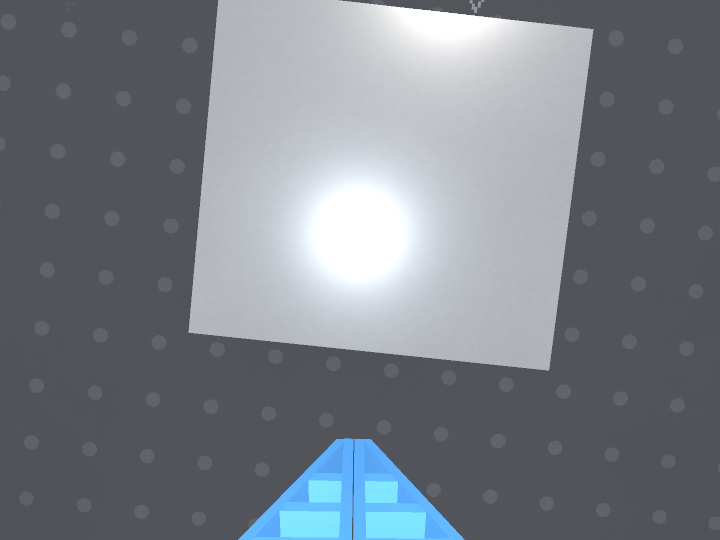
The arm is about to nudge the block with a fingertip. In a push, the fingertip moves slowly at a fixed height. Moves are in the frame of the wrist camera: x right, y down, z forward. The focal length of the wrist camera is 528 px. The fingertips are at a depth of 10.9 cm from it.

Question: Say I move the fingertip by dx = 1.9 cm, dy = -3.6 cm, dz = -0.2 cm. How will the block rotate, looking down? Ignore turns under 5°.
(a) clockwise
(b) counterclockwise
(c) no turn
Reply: b

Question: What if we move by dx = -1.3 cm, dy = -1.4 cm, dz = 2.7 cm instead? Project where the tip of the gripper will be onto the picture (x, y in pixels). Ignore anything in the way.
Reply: [306, 362]

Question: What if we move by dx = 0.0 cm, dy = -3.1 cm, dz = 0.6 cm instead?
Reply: [353, 304]
